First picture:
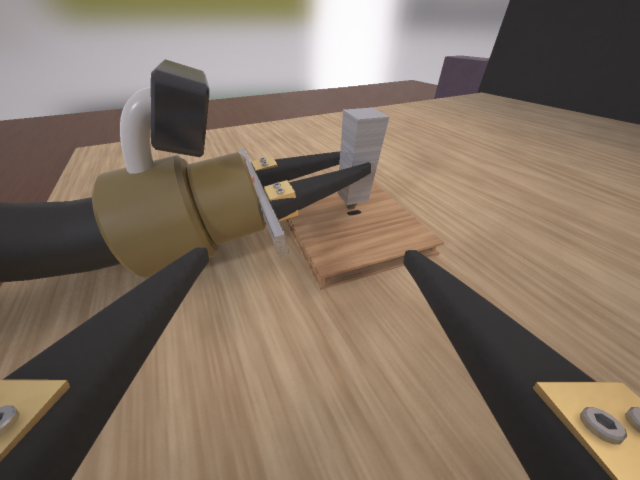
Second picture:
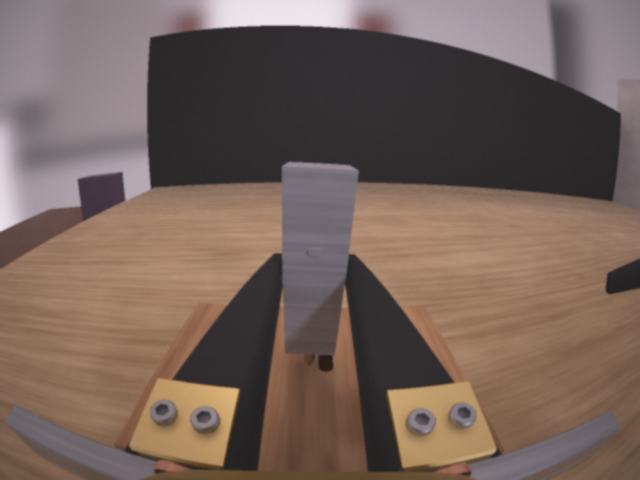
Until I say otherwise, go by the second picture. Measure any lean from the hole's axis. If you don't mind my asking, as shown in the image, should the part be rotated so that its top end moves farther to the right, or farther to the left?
Its top end should move 2.2° farther to the left.
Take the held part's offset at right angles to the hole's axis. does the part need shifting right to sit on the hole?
yes
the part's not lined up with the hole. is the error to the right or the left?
to the left
